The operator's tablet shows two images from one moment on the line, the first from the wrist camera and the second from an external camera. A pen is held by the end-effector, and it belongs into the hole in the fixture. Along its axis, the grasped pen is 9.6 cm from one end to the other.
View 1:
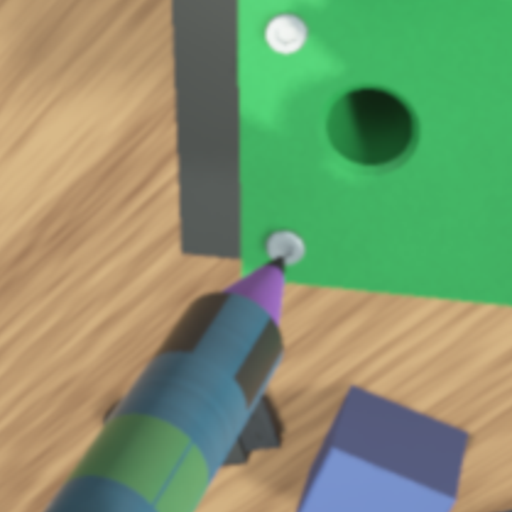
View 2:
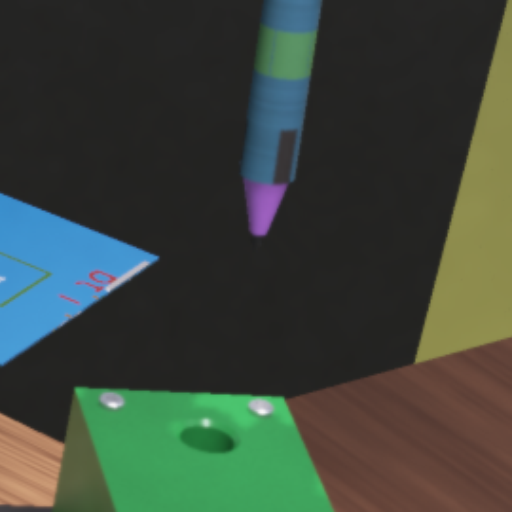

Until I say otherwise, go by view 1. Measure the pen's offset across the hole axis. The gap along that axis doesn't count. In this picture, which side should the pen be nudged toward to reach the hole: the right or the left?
It should be nudged toward the right.
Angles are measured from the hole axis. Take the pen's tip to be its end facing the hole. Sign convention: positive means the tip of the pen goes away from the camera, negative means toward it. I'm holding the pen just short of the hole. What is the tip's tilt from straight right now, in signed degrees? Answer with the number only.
-4
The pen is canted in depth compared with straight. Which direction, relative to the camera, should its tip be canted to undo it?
Away from the camera
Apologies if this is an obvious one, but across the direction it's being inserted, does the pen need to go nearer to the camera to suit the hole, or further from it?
further
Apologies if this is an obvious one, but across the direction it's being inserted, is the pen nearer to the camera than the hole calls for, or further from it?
nearer
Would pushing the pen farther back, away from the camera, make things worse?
No
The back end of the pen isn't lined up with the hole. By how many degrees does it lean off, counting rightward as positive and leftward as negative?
-5°
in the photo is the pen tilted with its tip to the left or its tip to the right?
right
